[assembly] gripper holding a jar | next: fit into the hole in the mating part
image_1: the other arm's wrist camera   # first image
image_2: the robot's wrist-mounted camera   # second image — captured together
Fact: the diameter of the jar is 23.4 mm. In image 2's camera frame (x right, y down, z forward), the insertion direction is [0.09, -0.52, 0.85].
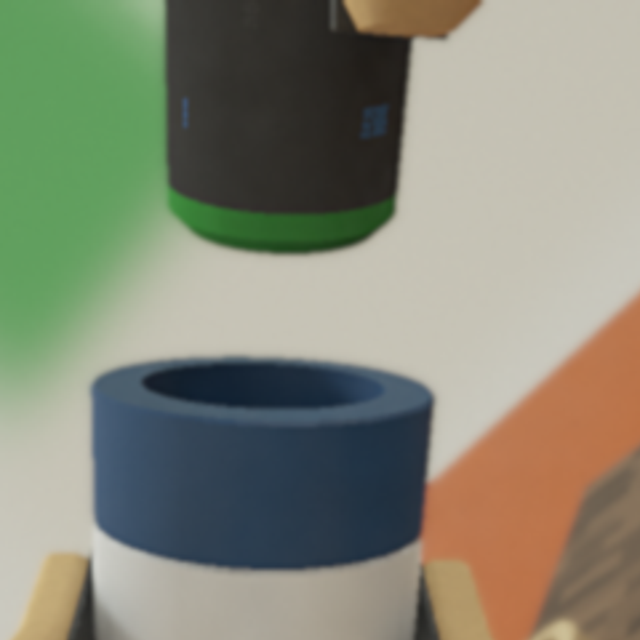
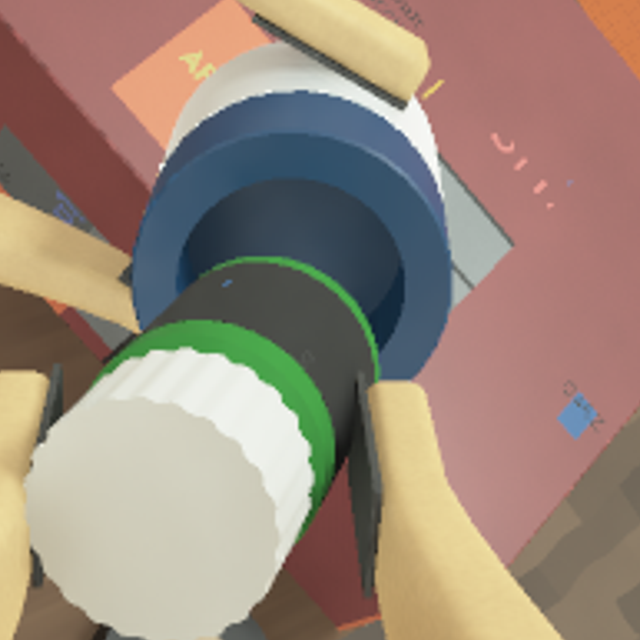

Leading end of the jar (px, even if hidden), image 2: x=274, y=358
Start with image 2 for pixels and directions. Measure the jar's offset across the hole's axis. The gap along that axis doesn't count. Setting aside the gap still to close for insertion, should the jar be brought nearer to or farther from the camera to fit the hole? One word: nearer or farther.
nearer
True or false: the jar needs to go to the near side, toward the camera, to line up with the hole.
True
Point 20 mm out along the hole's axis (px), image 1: x=269, y=187
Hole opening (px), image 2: x=289, y=289
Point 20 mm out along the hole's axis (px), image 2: x=282, y=366
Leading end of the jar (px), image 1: x=281, y=225
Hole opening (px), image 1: x=262, y=383
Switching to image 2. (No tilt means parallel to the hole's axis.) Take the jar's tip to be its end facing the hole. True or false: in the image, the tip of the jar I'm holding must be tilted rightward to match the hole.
False
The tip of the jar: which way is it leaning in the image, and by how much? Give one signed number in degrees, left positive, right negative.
-12°
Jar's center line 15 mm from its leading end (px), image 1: x=287, y=65
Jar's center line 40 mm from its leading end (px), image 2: x=155, y=516
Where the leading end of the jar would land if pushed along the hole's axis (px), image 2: x=281, y=296
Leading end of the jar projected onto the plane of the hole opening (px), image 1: x=274, y=385
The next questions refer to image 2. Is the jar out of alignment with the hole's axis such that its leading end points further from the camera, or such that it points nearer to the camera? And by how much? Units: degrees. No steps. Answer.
Further, 5 degrees
